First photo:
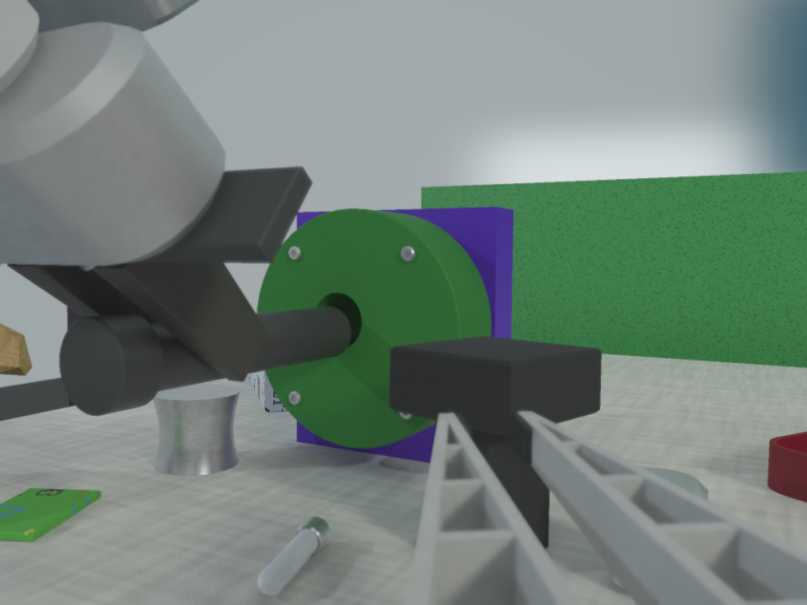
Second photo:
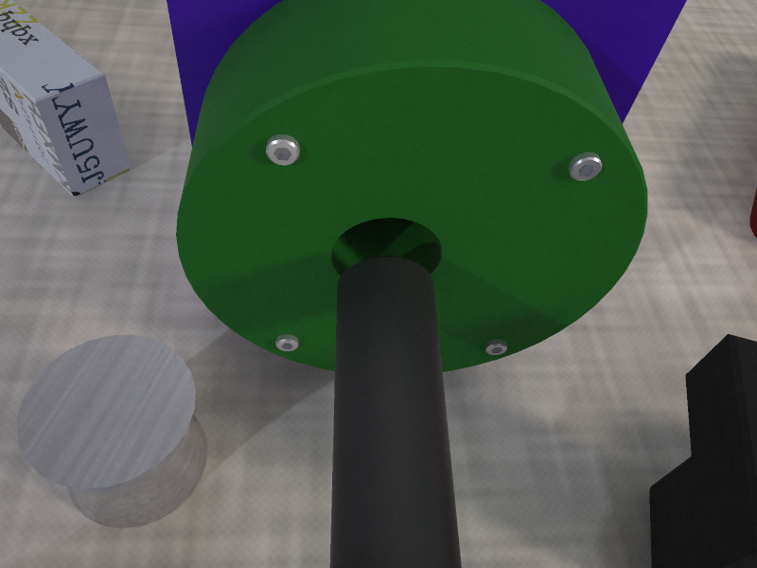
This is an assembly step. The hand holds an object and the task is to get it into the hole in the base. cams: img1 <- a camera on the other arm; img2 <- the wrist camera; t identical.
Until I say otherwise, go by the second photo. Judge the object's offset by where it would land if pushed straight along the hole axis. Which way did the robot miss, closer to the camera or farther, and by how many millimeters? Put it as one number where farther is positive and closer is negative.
+3.8 mm
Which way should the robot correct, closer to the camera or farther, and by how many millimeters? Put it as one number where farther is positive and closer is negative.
-3.8 mm
